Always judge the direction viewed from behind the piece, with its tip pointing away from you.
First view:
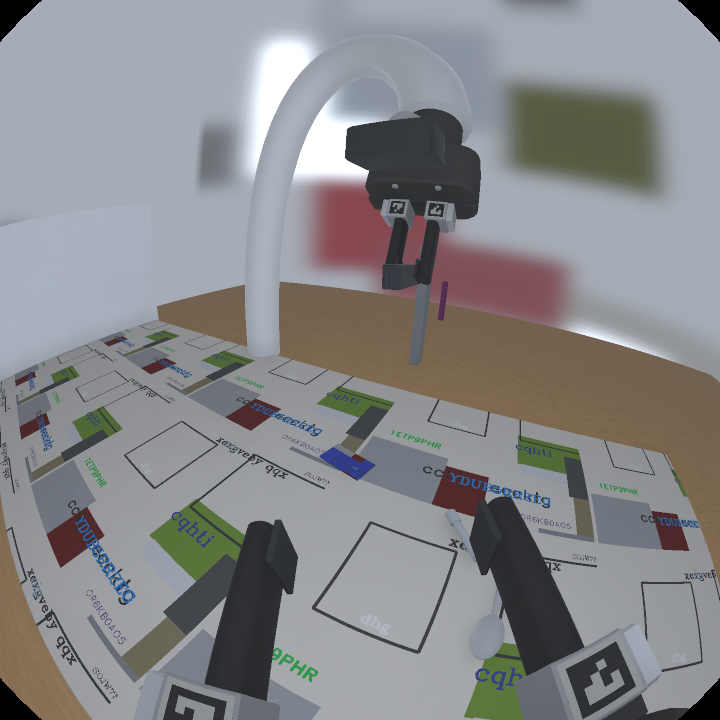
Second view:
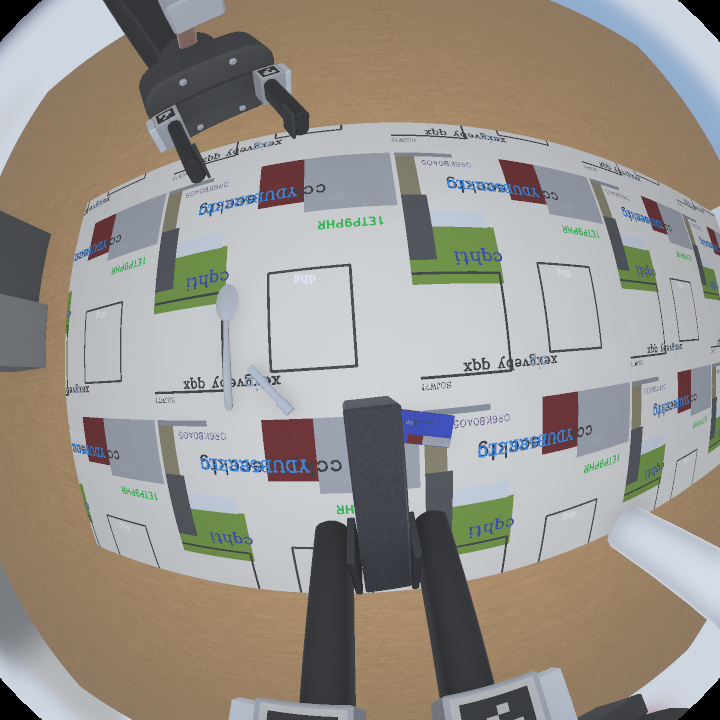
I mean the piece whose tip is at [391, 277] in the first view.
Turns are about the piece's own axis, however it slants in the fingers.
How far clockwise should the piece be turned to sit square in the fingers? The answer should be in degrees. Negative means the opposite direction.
-5
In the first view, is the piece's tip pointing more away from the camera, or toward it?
Toward
